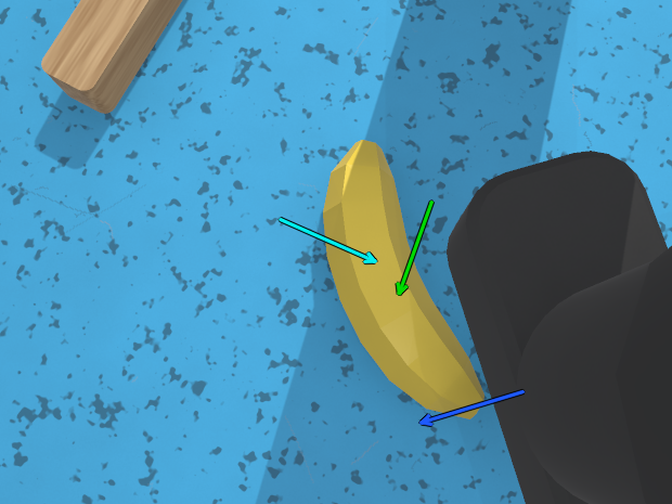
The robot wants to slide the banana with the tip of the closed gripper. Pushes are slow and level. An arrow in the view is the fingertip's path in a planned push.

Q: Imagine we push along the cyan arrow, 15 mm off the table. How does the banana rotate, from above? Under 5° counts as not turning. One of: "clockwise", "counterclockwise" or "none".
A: clockwise

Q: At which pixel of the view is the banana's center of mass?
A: (388, 282)

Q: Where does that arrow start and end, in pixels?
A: From (280, 219) to (374, 261)
